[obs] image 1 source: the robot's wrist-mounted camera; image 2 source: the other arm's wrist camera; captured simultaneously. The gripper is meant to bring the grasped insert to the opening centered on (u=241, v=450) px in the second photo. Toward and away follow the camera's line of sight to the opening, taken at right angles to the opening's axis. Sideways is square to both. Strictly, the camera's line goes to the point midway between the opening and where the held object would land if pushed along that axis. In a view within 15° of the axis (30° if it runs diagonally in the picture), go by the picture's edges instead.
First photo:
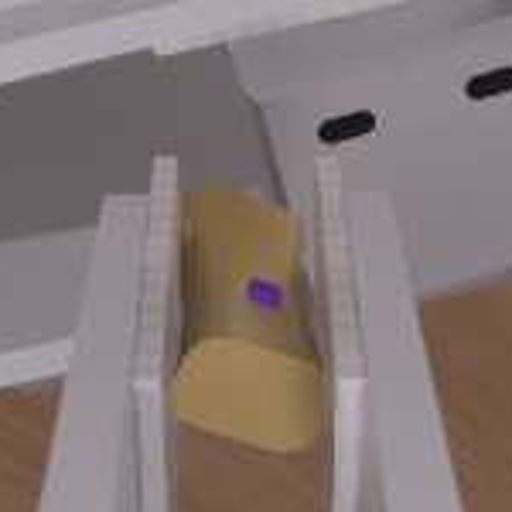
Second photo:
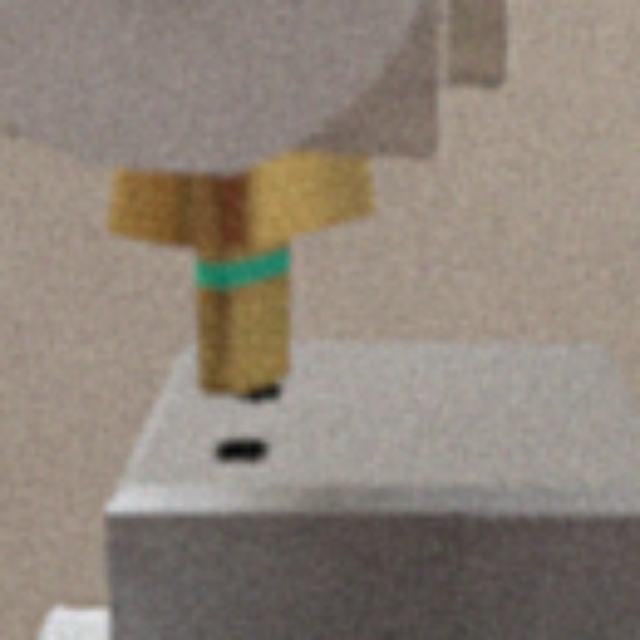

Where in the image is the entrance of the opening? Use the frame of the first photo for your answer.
(346, 127)
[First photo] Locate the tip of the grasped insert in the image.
(230, 199)
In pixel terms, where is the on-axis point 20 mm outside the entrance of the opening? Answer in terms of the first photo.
(396, 224)
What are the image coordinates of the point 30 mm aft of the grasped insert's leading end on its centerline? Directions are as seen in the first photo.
(252, 387)
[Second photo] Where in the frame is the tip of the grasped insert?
(244, 383)
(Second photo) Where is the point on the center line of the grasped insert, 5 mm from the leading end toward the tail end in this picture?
(243, 266)
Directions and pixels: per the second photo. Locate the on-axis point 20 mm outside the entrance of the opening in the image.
(240, 19)
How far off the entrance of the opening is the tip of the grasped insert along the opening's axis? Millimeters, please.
5.5 mm
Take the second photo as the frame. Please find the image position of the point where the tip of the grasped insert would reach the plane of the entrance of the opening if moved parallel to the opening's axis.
(245, 512)
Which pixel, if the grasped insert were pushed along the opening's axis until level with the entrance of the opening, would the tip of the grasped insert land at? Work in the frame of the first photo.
(222, 173)
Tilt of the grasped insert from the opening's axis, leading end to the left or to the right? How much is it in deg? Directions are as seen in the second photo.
0°
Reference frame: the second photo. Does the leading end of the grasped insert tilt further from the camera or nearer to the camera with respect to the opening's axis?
Further
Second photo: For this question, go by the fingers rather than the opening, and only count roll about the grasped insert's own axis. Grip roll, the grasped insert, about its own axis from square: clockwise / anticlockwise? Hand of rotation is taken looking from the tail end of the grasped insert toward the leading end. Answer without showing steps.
Clockwise
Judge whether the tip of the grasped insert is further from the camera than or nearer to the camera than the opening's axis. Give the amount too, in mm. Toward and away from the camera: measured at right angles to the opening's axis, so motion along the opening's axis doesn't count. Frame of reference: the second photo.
Nearer, 11.9 mm
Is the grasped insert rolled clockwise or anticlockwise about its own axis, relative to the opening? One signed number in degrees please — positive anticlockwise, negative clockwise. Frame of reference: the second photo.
-37
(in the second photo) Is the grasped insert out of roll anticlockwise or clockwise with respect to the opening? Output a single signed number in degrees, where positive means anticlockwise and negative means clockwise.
-37
